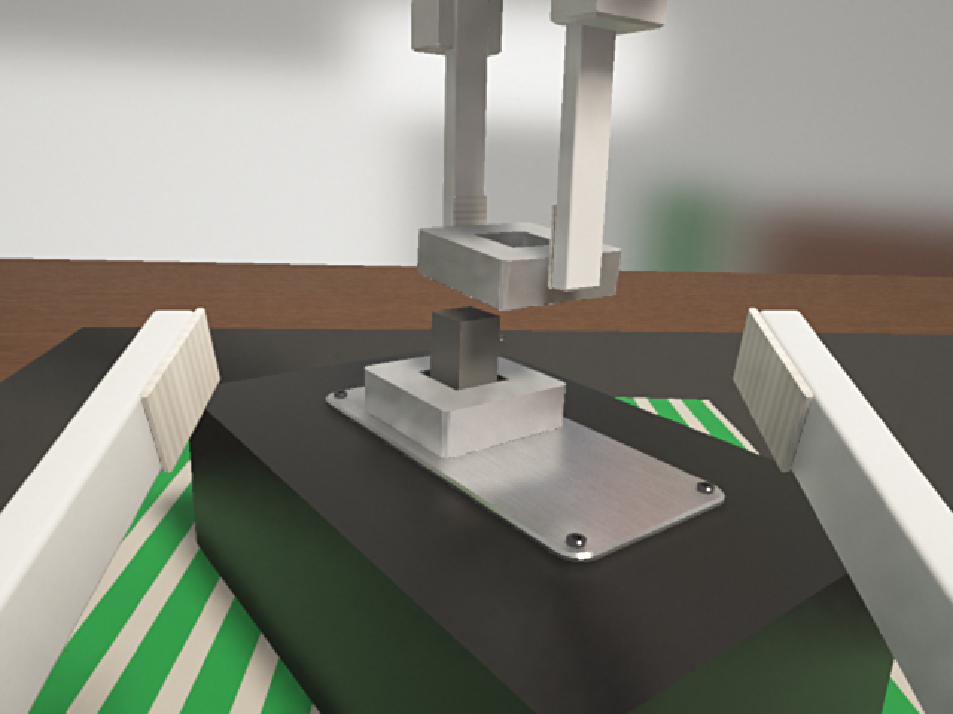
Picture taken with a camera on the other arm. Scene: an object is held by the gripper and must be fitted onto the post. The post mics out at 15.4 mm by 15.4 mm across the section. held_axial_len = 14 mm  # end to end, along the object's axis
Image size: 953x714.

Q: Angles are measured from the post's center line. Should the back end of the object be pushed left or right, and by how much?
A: Left, 2°
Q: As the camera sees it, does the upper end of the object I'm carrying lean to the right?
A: Yes
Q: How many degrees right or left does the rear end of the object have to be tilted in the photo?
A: 2° left.
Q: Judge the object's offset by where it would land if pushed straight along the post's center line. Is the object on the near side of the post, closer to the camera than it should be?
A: No
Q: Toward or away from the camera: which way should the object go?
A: Toward the camera
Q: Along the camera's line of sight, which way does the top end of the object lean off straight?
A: Toward the camera
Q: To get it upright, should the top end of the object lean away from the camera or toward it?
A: away
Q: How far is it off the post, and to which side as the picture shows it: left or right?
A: 14.9 mm to the right
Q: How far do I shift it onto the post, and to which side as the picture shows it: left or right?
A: 14.9 mm to the left
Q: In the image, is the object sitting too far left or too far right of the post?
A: Right
